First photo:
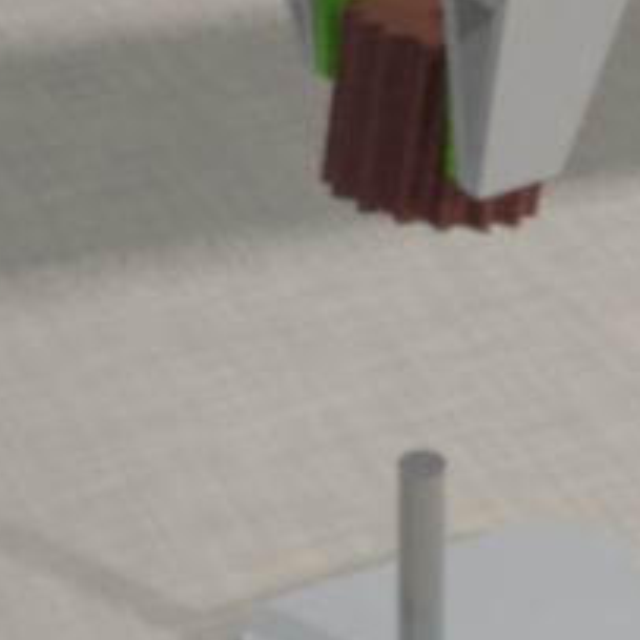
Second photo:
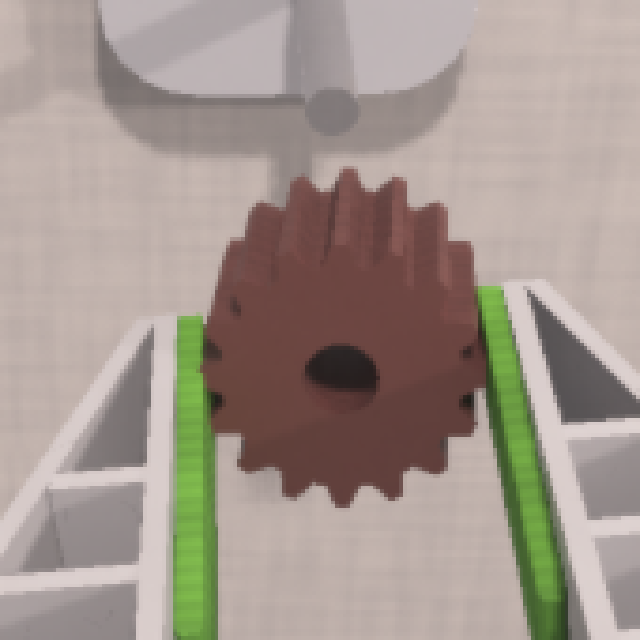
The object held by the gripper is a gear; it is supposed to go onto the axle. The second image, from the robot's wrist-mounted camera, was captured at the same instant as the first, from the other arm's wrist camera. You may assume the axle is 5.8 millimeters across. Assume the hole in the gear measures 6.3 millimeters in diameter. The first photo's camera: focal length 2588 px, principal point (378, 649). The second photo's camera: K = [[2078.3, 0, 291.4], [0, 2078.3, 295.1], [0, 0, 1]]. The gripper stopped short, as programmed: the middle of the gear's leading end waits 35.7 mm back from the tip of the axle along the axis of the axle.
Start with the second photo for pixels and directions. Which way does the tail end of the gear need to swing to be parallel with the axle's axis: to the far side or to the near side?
Far side
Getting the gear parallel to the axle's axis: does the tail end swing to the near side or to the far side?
Far side
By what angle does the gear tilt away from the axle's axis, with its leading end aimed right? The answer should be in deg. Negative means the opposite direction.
+4.3
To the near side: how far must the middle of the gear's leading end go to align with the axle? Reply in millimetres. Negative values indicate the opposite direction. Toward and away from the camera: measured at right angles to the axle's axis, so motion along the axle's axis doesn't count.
-1
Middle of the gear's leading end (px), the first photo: (429, 191)
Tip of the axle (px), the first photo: (422, 463)
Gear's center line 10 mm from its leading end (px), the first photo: (443, 102)
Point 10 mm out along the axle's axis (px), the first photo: (422, 392)
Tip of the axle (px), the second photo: (332, 111)
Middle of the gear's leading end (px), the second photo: (349, 292)
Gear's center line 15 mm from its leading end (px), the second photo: (343, 358)
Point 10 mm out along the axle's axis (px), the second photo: (337, 159)
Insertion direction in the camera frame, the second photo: [-0.04, -0.56, 0.83]
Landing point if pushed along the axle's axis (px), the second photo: (329, 104)
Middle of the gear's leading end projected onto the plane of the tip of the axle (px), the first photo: (427, 460)
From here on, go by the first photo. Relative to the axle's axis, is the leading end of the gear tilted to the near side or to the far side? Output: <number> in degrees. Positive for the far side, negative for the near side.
-10.6
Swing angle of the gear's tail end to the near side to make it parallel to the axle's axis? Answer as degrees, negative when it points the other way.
+10.6
